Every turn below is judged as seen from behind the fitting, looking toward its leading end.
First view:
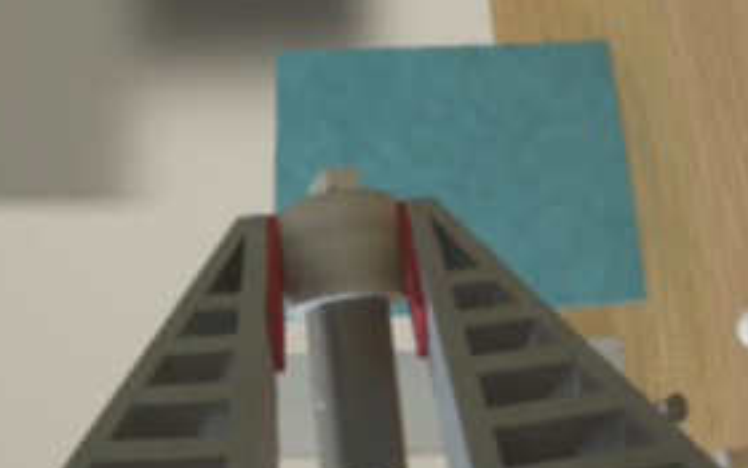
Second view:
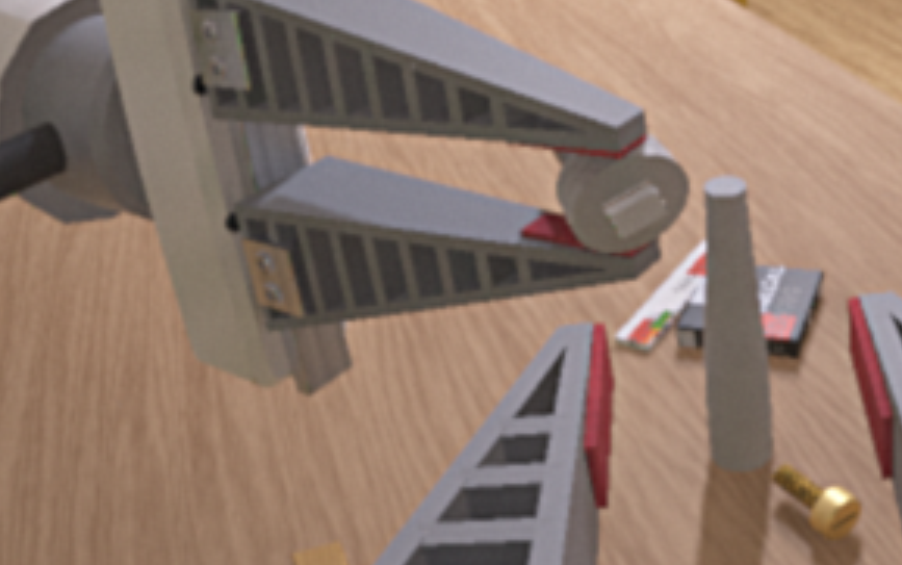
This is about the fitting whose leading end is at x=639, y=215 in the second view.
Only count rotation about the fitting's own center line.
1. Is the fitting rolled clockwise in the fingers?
Yes

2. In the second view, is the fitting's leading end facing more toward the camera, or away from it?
Toward
